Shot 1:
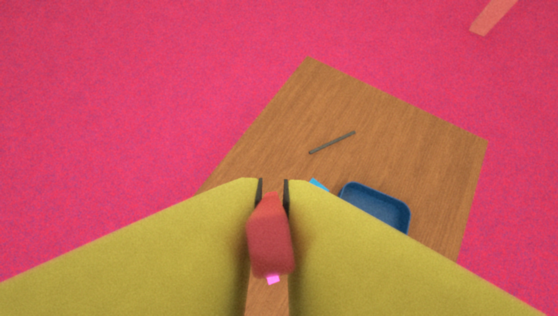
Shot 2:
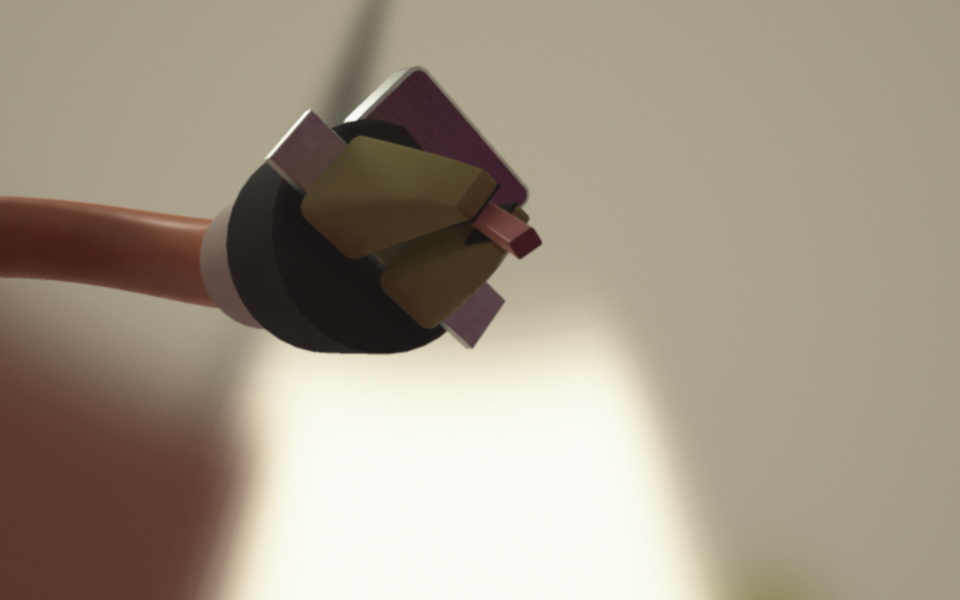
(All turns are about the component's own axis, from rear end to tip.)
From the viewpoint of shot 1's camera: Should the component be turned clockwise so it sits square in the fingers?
Yes
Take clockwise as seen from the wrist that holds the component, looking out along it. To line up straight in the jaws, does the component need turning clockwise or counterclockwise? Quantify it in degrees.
12° clockwise
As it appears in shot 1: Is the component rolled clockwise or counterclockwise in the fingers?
Counterclockwise
